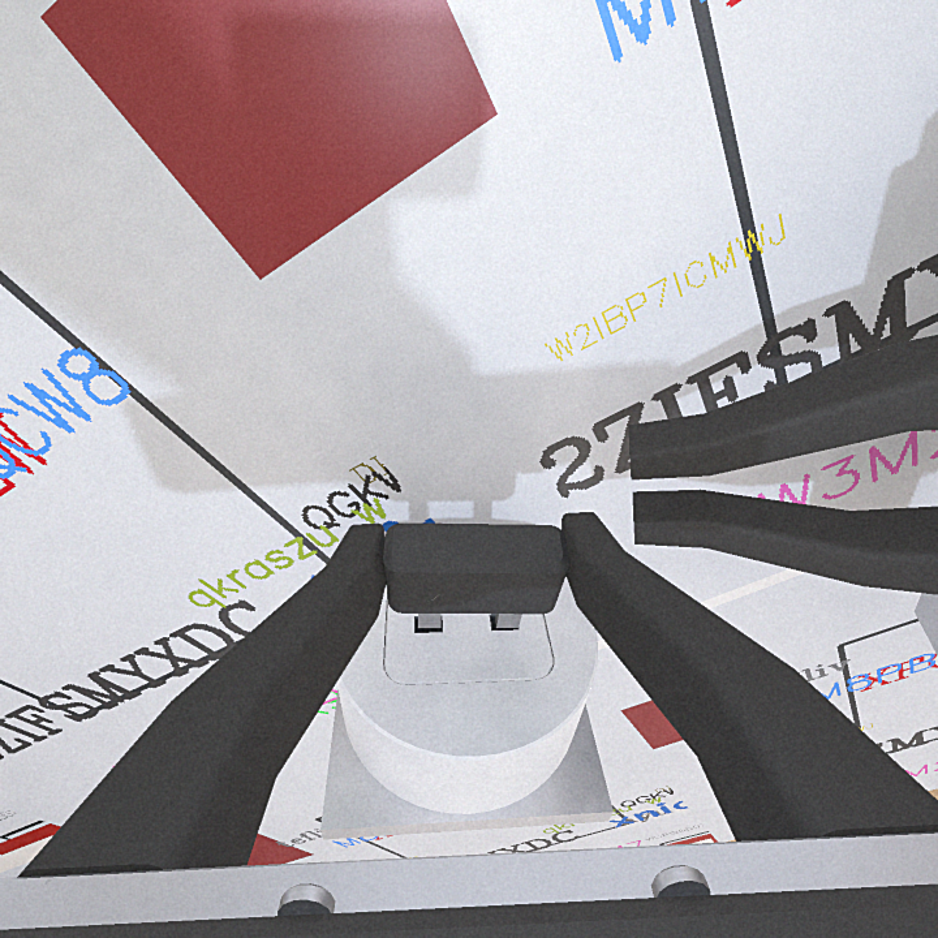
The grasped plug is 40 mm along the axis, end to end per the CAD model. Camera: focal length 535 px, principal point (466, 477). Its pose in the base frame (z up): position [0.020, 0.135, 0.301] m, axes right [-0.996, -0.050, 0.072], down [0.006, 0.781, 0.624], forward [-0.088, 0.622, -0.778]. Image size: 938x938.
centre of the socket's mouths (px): (466, 623)
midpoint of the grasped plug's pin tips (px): (468, 622)
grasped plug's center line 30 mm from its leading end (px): (475, 565)
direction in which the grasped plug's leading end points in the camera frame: [-0.05, 0.66, 0.75]
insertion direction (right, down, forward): [-0.05, 0.78, 0.62]
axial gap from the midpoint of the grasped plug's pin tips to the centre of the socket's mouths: 2.1 mm
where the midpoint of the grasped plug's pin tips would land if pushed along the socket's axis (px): (468, 626)
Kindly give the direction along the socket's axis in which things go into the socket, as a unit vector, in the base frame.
[0.00, 1.00, 0.00]
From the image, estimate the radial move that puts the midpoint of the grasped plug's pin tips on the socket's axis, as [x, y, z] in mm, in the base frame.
[0.3, 0.0, -1.3]
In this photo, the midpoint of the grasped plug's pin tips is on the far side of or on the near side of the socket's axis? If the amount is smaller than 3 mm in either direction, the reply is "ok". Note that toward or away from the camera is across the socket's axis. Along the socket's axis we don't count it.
ok
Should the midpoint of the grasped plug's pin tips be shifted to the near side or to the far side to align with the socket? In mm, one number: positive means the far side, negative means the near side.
1.2
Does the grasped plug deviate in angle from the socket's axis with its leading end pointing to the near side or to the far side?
far side
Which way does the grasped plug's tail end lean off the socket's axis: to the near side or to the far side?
near side
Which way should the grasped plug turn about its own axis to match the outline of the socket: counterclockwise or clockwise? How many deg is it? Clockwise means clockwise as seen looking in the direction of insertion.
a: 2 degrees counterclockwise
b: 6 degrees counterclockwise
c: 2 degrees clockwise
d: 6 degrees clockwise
a
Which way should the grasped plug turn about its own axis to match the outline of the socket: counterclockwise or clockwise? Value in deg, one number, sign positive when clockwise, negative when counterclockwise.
-2
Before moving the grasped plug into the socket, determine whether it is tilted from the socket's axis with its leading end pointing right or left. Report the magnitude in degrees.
left, 1 degree
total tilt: 10 degrees
